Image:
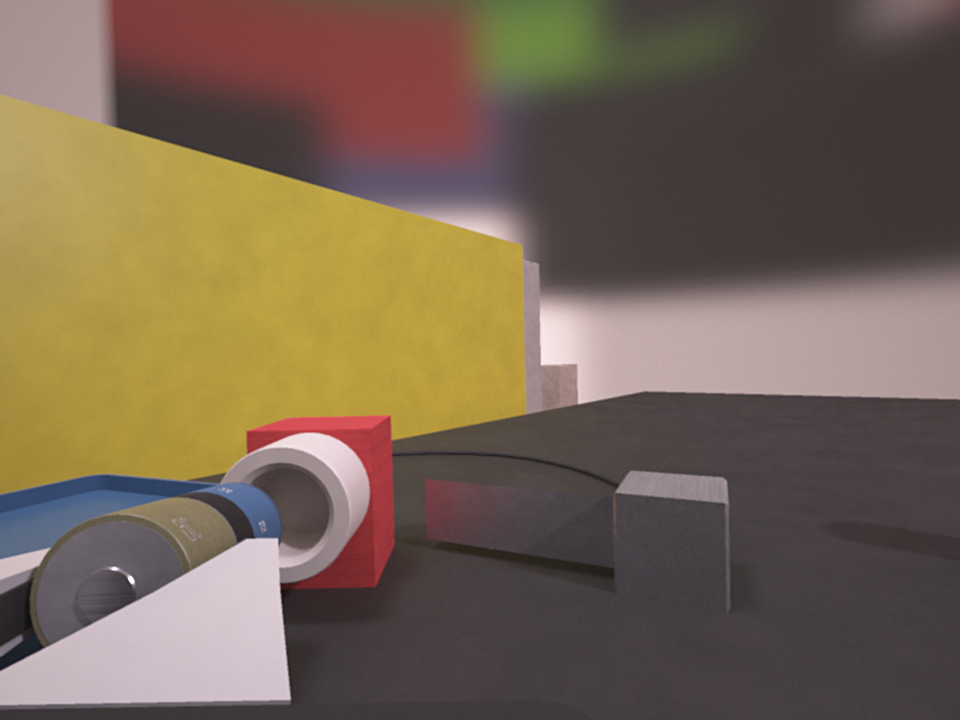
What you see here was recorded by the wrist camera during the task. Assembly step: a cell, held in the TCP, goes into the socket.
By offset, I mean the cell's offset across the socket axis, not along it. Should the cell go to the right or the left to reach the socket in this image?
The right
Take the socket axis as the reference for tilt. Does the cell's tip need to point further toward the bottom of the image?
No
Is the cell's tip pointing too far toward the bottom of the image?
Yes
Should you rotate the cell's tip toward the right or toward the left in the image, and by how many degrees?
Toward the right, 5°
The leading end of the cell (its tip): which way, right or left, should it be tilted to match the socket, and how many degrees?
Right, 5°
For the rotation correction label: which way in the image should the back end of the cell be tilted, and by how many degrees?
Left, 5°
